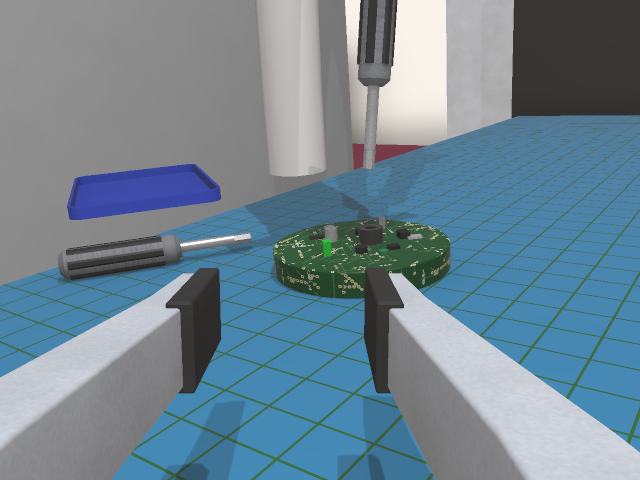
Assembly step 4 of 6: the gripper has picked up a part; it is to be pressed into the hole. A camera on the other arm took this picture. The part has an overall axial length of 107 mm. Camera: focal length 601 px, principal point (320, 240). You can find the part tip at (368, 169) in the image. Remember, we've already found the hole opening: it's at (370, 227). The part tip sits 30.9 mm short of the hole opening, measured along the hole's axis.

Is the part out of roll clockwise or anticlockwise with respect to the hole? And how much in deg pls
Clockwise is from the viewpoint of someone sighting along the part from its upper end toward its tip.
Hard to tell from this view: somewhere between 1 deg clockwise and 39 deg anticlockwise. I'd look again from closer, or from another side.

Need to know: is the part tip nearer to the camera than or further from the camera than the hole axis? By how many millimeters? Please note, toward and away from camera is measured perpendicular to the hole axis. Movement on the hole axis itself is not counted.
nearer, 1.4 mm

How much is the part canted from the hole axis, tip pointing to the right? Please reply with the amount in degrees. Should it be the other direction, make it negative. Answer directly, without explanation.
-6

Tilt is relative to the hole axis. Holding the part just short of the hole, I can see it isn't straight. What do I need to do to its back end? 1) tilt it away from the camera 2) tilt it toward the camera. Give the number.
2

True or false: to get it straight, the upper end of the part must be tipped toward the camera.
True
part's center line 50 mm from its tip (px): (374, 67)
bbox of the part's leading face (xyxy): [363, 168, 373, 169]
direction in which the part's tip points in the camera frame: [-0.05, 0.99, 0.16]
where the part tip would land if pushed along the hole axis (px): (371, 227)
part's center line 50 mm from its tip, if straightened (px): (363, 67)
